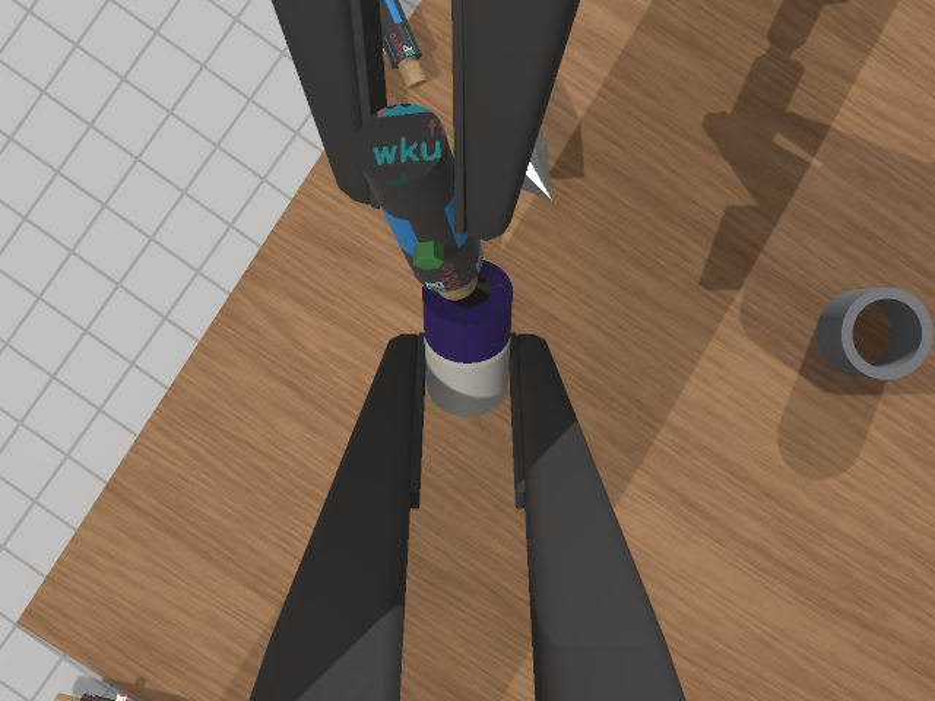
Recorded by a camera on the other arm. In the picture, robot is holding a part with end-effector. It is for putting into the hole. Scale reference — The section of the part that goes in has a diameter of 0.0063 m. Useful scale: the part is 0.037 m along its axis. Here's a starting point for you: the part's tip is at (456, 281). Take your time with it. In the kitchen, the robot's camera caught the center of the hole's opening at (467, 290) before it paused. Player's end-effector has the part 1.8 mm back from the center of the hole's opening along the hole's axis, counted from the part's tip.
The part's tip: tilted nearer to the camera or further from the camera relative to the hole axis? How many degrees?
Further, 19°
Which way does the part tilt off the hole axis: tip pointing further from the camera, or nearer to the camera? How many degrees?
Further, 19°
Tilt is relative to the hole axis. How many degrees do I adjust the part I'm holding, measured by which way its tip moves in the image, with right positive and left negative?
-9°
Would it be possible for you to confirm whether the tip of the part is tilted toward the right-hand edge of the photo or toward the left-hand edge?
It is tilted toward the right-hand edge.
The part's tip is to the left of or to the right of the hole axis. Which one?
Left
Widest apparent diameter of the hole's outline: 47 px
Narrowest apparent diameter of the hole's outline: 34 px
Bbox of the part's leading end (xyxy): [435, 261, 477, 300]
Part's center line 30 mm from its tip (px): (414, 177)
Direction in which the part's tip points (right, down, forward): [0.15, 0.34, 0.93]
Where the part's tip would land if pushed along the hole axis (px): (456, 289)
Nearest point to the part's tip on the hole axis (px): (467, 281)
